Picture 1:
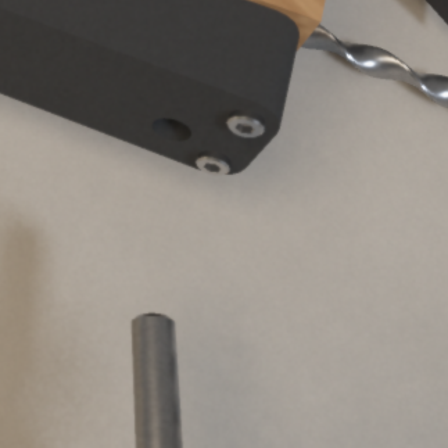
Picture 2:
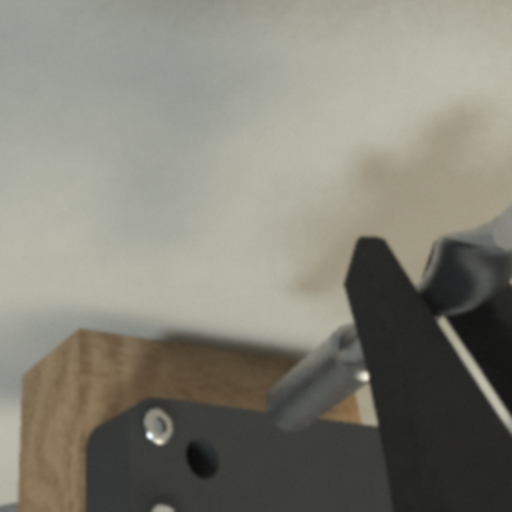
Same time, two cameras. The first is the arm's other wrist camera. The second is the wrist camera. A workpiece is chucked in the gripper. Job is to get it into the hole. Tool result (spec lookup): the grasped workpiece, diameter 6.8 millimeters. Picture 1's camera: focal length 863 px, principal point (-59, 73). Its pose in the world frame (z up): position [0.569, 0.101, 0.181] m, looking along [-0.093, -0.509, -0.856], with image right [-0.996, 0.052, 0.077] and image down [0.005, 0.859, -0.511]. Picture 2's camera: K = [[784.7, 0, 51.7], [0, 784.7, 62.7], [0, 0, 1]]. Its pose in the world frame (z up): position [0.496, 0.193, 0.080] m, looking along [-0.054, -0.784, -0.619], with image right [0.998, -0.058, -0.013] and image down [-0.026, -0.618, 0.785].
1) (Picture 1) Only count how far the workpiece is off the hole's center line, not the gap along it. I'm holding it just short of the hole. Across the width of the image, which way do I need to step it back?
To the left.
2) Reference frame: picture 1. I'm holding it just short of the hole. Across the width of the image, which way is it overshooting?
To the right.
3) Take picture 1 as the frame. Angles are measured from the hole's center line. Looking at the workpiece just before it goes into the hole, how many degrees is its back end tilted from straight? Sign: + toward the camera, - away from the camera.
-2°
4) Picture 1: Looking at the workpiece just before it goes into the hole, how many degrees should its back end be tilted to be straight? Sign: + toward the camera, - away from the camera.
+2°
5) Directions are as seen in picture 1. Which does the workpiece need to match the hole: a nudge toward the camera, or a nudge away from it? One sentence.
It needs a nudge toward the camera.
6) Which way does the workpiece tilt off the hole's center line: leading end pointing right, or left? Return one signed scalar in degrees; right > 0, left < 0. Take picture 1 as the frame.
-17
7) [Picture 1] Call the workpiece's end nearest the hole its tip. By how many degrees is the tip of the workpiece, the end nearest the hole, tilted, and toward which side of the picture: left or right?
17° to the left
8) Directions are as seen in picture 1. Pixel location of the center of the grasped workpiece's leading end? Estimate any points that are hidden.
(152, 318)
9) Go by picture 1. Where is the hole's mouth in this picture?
(171, 129)
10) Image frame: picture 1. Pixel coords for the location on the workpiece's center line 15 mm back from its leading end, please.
(157, 418)
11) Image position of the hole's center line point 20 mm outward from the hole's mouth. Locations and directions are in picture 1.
(143, 227)
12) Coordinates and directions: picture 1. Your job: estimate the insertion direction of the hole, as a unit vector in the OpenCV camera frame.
[0.37, -0.78, 0.50]
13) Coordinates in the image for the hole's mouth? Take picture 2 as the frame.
(202, 458)
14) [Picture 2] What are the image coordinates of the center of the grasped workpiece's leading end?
(286, 408)
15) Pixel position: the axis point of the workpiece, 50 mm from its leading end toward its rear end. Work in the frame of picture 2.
(444, 282)
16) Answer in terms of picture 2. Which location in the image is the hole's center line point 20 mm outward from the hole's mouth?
(263, 433)
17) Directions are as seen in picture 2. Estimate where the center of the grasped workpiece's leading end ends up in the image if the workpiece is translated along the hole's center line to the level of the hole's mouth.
(176, 455)
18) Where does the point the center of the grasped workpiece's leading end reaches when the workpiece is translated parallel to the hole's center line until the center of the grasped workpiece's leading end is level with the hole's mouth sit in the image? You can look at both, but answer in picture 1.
(200, 140)
